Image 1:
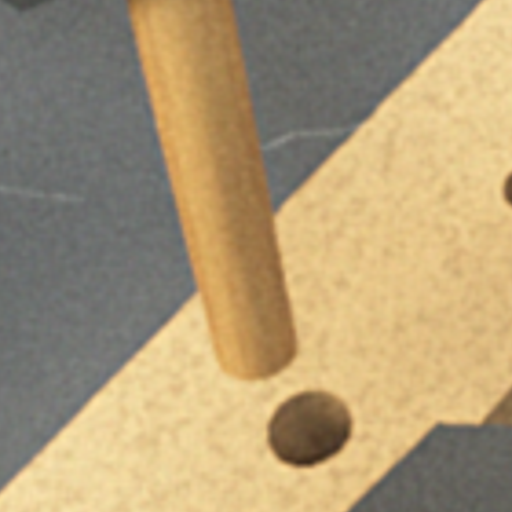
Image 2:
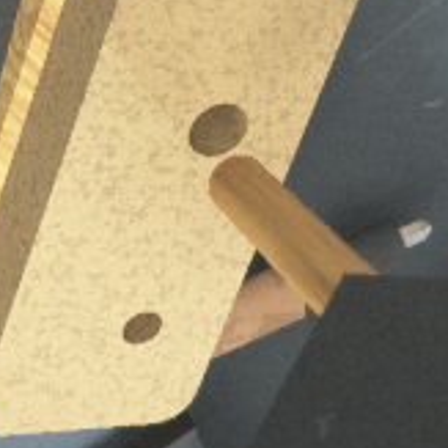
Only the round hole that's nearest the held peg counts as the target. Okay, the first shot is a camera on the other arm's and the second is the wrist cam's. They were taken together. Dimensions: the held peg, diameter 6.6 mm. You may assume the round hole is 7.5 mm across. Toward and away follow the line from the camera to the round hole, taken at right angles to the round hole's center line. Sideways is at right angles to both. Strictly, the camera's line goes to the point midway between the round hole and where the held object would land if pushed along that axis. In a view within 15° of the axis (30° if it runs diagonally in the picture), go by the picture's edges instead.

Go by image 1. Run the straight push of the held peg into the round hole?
No. Tilt the held peg's rear end 11 degrees to the left and 8 degrees toward the viewer, pivoting on its tip. Move the held peg 0.9 mm to the right and 2.0 mm toward the viewer. Then push it straight in.

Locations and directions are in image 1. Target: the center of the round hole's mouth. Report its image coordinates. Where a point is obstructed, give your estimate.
(309, 428)

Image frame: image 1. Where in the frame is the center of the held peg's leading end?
(257, 354)

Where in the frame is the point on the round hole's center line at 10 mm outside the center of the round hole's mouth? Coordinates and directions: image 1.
(279, 371)

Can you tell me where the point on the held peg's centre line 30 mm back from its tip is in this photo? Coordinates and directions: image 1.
(192, 59)

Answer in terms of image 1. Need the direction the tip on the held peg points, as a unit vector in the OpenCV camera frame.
[0.01, 0.68, 0.74]

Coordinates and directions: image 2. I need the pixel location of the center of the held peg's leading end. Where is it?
(234, 180)

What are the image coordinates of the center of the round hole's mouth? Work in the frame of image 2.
(218, 130)

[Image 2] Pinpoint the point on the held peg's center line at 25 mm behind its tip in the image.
(333, 279)

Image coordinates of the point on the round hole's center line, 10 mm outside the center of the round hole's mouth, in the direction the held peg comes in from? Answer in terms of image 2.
(250, 178)

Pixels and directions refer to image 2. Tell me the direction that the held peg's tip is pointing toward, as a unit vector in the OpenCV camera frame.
[-0.52, -0.26, 0.82]

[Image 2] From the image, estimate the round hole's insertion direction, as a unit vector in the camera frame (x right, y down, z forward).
[-0.49, -0.47, 0.73]

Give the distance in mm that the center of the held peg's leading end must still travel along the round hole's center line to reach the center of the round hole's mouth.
10.6 mm

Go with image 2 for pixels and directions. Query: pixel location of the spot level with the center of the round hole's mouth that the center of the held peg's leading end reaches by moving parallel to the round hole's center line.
(201, 129)

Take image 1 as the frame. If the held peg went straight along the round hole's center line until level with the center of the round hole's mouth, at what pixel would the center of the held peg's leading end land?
(290, 414)

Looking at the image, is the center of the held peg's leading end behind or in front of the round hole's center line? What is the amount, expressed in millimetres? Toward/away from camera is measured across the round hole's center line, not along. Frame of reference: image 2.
In front, 1.6 mm
